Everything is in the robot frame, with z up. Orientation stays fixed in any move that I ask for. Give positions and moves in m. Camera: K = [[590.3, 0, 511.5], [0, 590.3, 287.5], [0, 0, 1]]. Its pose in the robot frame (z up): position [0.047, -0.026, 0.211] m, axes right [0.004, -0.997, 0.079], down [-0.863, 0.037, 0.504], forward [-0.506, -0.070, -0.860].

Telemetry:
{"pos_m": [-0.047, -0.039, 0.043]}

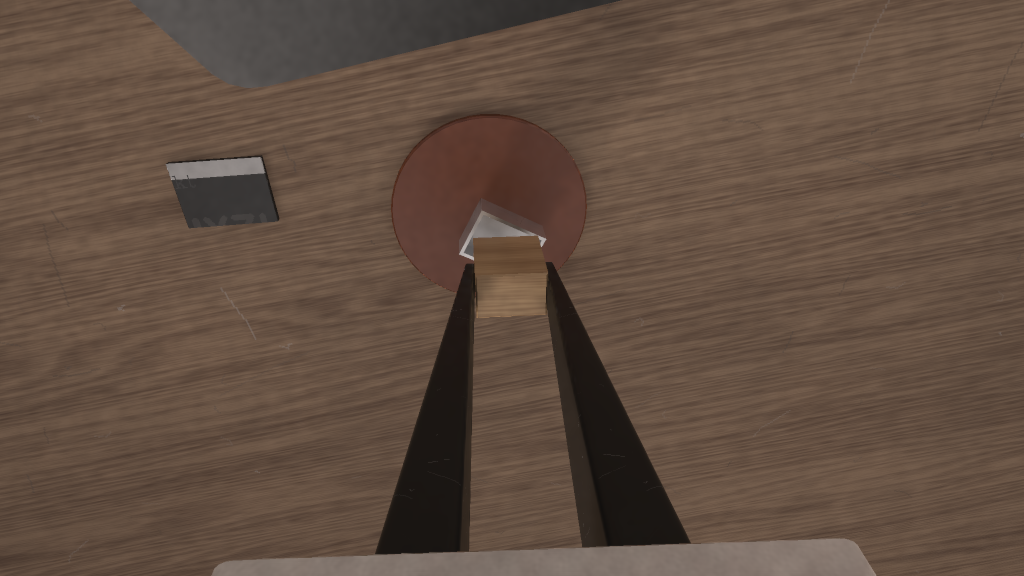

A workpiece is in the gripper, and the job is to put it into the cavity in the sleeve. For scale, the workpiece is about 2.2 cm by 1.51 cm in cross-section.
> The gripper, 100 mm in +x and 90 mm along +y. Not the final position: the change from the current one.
[0.100, 0.090, 0.000]

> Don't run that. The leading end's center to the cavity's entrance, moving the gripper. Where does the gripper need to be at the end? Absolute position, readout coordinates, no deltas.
[-0.048, -0.039, 0.034]
